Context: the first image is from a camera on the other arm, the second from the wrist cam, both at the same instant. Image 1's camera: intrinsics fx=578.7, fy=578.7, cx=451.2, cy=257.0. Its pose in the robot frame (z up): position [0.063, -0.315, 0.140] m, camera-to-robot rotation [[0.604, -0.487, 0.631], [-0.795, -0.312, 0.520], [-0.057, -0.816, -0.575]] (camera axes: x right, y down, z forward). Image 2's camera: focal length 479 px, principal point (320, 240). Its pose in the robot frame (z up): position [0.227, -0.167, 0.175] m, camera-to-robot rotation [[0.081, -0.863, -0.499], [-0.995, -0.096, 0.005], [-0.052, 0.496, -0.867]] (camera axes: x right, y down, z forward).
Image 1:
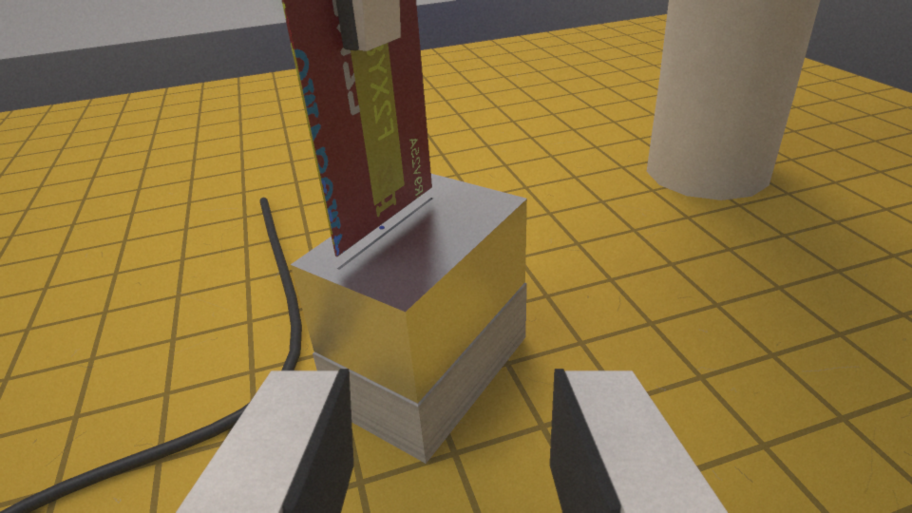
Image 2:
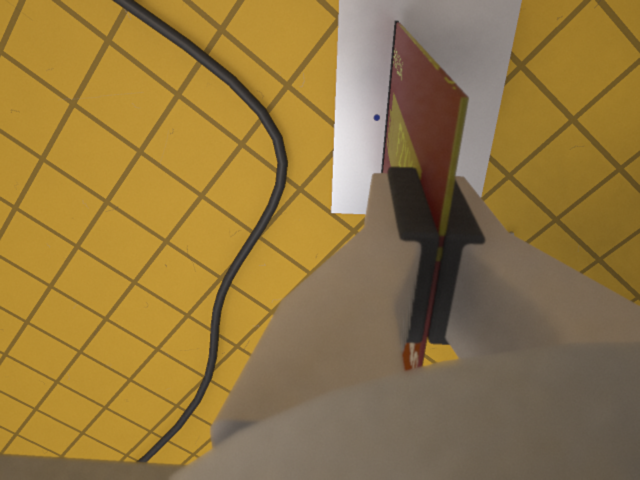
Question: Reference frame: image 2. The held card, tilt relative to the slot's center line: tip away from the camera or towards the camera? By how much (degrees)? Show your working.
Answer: Tip at (389, 121)
50 mm back along its center line: (406, 188)
If it were straight, that would be at (406, 189)
The difference has a component of 0.6 px towards the camera
At about 4.39 px/mm, that's 0.6 / 4.39 = 0.1 mm
Its tail end leans asin(0.1 / 50) = 0° that way
Answer: 0°
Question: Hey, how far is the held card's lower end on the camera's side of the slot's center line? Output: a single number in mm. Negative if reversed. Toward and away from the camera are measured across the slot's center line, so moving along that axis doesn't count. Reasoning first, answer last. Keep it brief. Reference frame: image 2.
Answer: Image 2: tip at (389, 121), slot at (388, 117)
Image 1: tip at (387, 219), slot at (389, 230)
Let g be the gap along the axis, d the offset away from image 2's camera, and s the offset to the right in image 2
s ≈ 0.1 mm
In image 2 it looks 1.2 mm out along the axis: 0.28 g + 0.96 d = 1.2
In image 1 it looks 4.0 mm out along the axis: 0.85 g - 0.48 d - 0.21 s = 4.0
Solving: g = 4.7 mm, d = -0.1 mm
Answer: 0.1
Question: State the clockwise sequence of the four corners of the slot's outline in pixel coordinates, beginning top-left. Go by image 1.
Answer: (338, 267), (429, 198), (432, 199), (341, 268)
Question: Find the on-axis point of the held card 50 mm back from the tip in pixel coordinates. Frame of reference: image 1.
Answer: (368, 81)
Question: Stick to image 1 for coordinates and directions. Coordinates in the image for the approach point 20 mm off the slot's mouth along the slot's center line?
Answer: (382, 181)
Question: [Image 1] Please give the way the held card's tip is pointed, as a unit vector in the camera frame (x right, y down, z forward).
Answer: [0.06, 0.82, 0.57]
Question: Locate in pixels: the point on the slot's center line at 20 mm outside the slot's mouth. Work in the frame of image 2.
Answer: (393, 138)
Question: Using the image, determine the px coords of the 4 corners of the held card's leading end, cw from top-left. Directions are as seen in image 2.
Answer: (396, 28), (399, 28), (383, 199), (380, 199)
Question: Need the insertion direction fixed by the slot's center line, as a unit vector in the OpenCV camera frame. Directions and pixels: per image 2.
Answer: [0.05, -0.50, 0.87]
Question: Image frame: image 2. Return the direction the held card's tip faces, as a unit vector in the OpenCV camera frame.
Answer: [0.05, -0.49, 0.87]
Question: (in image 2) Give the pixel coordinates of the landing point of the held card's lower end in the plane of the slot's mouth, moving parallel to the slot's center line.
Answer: (388, 117)
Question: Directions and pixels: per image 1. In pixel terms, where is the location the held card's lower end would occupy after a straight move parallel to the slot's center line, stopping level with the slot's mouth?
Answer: (389, 230)
